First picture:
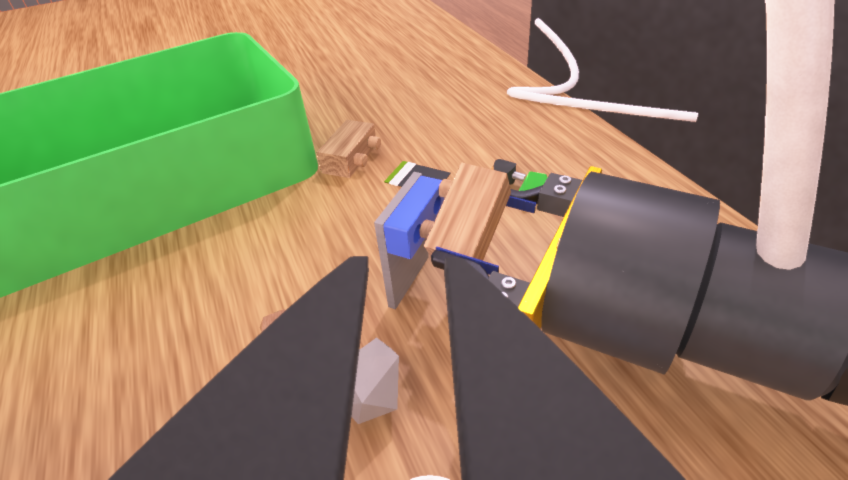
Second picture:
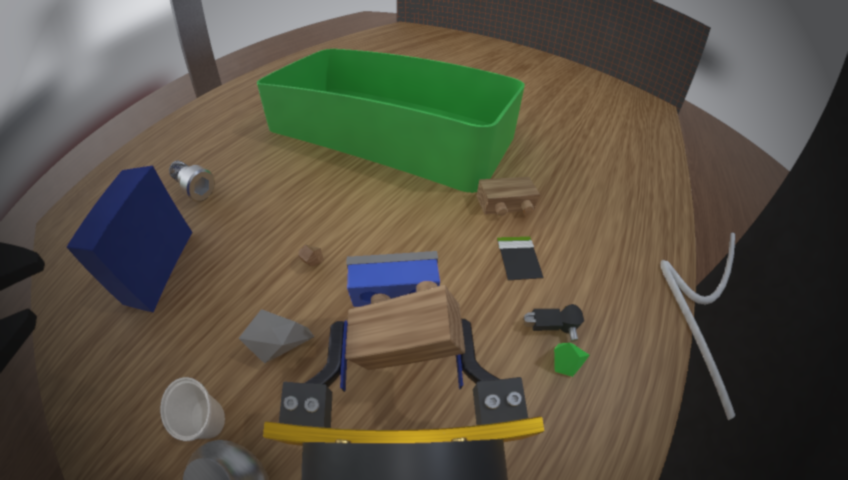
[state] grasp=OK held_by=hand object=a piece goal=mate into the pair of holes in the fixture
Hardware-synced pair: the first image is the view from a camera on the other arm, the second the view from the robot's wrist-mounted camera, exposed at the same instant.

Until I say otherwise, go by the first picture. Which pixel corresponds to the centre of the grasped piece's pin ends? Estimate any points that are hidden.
(432, 207)

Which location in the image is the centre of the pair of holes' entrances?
(427, 218)

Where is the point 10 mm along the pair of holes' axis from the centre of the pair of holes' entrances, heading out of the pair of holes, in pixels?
(448, 223)

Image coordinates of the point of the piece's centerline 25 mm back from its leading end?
(483, 221)

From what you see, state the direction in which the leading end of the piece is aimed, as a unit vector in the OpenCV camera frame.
[-0.88, -0.27, 0.38]

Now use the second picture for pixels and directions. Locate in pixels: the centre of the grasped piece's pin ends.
(403, 291)

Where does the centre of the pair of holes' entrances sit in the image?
(394, 295)

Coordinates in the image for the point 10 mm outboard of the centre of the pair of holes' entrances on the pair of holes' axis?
(395, 316)

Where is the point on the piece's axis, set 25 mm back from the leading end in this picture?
(404, 347)

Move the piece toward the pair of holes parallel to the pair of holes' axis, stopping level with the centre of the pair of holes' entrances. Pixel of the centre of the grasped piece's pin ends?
(402, 290)

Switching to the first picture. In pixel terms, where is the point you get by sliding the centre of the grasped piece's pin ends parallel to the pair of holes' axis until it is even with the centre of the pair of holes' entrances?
(430, 207)

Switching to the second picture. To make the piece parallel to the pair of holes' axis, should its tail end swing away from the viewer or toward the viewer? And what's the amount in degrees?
0°

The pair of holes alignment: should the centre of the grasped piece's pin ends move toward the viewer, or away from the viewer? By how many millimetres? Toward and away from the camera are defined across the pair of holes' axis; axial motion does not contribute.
away, 4.1 mm

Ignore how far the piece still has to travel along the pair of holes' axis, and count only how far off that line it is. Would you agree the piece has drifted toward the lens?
Yes

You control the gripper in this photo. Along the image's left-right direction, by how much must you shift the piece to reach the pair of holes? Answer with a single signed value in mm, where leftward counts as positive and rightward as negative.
+3.7 mm

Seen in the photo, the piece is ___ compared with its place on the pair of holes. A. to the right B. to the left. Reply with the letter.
A

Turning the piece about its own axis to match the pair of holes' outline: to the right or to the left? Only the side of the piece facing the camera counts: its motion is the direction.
right

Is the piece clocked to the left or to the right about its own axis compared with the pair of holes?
left

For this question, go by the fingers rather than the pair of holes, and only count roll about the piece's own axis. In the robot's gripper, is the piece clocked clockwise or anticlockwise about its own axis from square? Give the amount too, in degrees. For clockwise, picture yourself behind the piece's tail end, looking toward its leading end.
anticlockwise, 25°

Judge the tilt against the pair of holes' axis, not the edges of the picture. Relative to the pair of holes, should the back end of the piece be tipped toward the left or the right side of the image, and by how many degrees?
Toward the right side, 3 degrees
